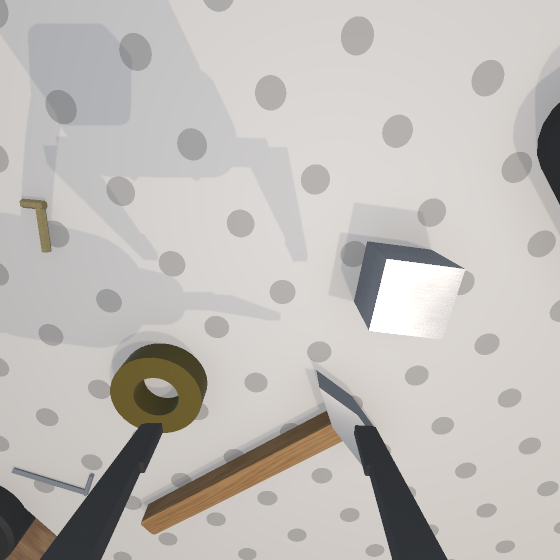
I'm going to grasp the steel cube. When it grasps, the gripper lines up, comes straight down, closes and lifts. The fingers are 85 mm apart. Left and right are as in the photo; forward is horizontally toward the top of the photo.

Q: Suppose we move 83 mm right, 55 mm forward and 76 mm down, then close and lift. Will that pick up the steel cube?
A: Yes

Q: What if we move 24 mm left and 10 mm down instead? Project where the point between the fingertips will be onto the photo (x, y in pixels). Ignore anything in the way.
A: (209, 411)

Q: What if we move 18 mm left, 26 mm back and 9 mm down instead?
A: (224, 456)

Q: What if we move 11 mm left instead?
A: (234, 427)
